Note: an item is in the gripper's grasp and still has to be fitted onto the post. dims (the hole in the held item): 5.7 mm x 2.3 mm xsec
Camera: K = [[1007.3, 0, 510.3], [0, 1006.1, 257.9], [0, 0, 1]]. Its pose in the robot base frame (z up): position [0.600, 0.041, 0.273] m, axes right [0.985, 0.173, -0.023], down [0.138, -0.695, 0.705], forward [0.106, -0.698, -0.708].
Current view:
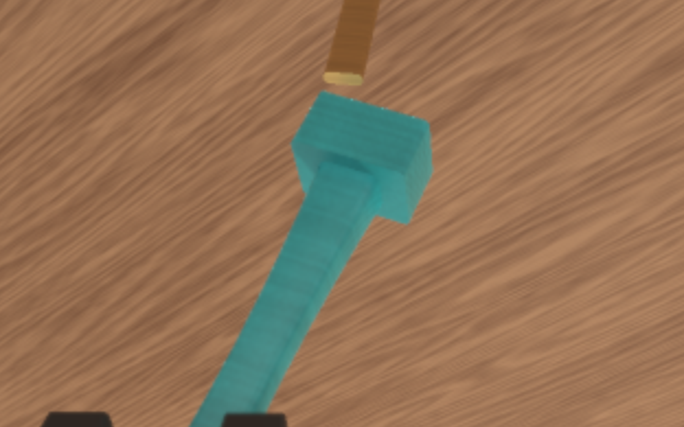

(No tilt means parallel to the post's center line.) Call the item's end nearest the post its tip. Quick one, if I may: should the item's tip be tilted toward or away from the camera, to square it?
Away

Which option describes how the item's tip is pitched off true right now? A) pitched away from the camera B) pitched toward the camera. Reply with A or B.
B

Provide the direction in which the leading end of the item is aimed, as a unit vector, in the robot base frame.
[0.26, 0.27, -0.93]

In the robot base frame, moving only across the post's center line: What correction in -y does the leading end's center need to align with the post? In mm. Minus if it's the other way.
0.2

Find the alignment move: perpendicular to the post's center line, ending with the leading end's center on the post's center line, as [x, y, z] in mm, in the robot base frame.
[-5.9, -0.2, 0.0]

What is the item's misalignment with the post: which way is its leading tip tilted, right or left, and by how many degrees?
Right, 13 degrees

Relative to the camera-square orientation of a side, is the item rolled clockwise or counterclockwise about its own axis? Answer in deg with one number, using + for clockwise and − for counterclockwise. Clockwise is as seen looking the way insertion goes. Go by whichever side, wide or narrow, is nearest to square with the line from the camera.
-21

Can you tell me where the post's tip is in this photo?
(343, 78)

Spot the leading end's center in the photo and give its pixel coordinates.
(378, 132)

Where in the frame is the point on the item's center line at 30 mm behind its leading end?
(274, 332)

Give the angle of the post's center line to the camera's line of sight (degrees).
36°

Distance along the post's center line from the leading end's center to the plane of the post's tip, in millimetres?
10.4 mm

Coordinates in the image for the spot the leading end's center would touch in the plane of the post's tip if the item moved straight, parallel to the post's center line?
(387, 84)

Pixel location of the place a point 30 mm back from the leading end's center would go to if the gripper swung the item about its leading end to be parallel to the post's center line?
(345, 308)

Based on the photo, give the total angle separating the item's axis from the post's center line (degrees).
22°
